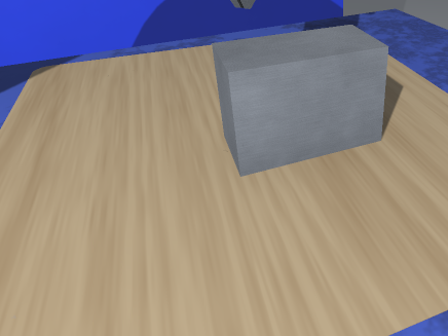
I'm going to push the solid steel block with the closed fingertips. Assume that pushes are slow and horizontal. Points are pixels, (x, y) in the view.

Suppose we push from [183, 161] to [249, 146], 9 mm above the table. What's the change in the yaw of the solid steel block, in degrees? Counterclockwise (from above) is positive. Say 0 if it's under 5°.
0
